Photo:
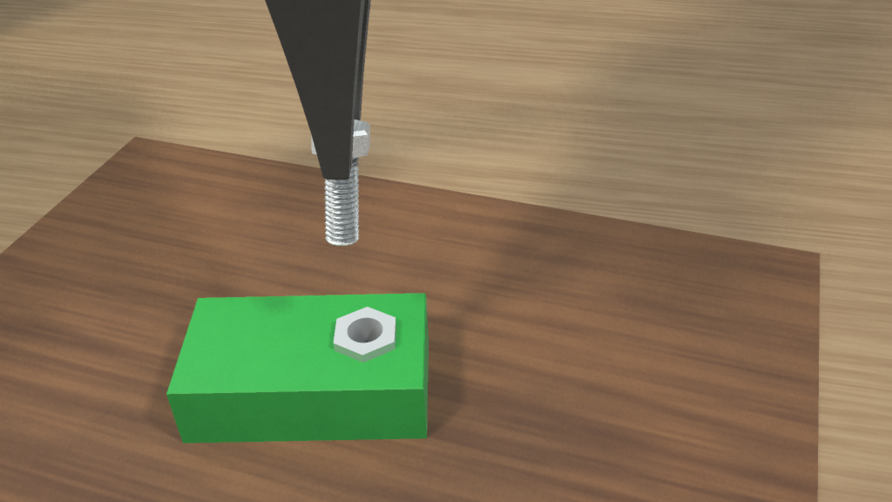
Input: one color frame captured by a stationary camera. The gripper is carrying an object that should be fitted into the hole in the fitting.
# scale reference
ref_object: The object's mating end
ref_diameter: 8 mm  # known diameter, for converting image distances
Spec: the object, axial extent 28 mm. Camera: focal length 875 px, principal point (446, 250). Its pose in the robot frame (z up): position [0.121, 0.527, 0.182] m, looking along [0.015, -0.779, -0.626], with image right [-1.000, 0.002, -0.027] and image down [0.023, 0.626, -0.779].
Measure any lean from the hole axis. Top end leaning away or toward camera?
away
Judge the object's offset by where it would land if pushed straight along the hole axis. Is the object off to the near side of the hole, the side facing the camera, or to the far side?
near
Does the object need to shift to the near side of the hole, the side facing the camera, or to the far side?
far
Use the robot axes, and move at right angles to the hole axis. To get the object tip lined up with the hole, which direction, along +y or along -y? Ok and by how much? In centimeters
-y, 0.24 cm
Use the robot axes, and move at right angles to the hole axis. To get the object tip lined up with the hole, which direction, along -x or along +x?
-x
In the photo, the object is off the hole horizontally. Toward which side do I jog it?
The right side
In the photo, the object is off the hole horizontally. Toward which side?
The left side
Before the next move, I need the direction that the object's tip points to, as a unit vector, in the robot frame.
[0.07, 0.24, -0.97]
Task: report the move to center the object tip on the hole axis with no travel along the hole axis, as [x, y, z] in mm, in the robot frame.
[-2.5, -2.4, 0.0]
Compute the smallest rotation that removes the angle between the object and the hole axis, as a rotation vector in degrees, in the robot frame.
[-14, 4, 0]
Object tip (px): (342, 239)
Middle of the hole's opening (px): (364, 330)
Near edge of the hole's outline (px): (366, 342)
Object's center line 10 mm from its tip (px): (341, 200)
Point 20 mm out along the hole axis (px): (358, 272)
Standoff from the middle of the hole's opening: 3.22 cm
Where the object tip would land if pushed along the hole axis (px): (354, 336)
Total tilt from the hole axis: 14.2°
